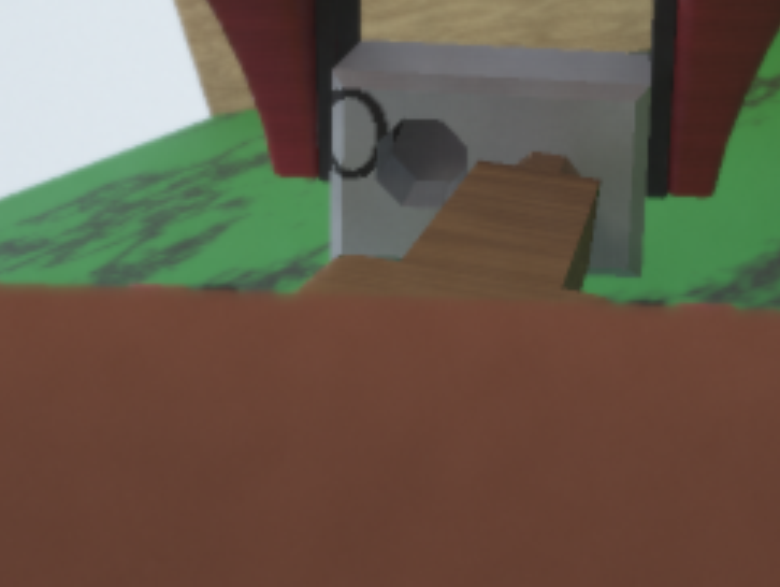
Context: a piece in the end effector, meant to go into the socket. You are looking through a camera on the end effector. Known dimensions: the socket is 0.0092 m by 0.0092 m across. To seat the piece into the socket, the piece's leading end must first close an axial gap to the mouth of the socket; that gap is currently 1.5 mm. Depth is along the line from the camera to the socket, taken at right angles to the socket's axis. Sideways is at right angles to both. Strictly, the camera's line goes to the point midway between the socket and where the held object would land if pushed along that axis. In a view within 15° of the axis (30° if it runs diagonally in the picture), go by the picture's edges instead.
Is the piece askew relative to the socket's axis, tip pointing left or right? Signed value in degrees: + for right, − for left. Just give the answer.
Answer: 5
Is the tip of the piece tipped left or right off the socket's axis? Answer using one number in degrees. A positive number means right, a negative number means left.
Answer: 5
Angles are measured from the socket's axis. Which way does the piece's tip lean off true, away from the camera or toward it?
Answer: Away
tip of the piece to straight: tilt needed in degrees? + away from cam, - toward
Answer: -2°
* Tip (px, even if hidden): (546, 189)
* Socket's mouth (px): (421, 163)
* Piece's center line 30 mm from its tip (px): (493, 292)
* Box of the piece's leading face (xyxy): [512, 155, 580, 222]
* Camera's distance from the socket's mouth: 13.2 cm
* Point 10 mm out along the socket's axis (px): (403, 196)
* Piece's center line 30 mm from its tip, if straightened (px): (518, 314)
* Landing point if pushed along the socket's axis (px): (547, 184)
